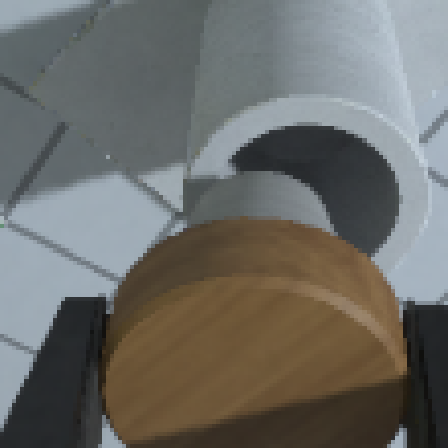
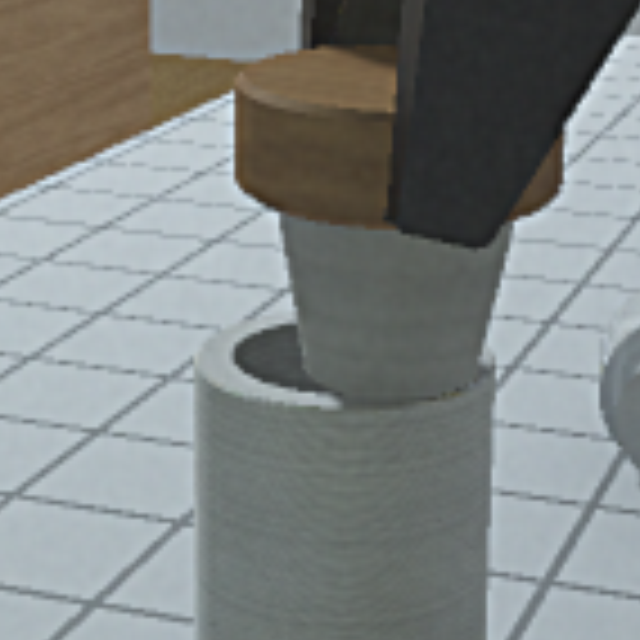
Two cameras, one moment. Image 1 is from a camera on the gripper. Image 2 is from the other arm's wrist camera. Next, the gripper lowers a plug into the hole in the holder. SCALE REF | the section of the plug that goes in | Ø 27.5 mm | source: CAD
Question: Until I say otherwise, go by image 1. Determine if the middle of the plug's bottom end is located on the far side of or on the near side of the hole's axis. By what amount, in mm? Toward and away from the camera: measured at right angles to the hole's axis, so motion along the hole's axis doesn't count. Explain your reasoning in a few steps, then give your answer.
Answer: Image 1: leading end at [260, 227], hole at [305, 205]
Image 2: leading end at [390, 368], hole at [346, 354]
Let g be the gap along the axis, d the offset away from image 1's camera, and s the offset to the right in image 1
s ≈ -6.9 mm
In image 1 it looks 2.9 mm out along the axis: 0.57 g + 0.82 d + 0.03 s = 2.9
In image 2 it looks -1.6 mm out along the axis: 0.94 g + 0.09 d + 0.32 s = -1.6
Solving: g = 0.3 mm, d = 3.6 mm
Final answer: Far side, 3.6 mm

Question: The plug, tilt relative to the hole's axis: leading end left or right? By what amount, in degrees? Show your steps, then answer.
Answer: Leading end at [260, 227]
30 mm back along its center line: [254, 368]
If it were straight, that would be at [258, 366]
The difference has a component of 4.0 px left
At about 7.87 px/mm, that's 4.0 / 7.87 = 0.5 mm
Its back end leans asin(0.5 / 30) = 1° that way, so its leading end points right
Final answer: Right, 1 deg
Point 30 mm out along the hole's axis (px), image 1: [313, 343]
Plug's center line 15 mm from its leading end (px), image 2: [395, 248]
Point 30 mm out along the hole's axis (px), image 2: [350, 116]
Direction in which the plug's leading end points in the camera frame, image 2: [-0.04, 0.97, 0.24]
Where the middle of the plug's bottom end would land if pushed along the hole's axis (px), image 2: [390, 370]
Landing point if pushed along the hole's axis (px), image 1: [260, 226]
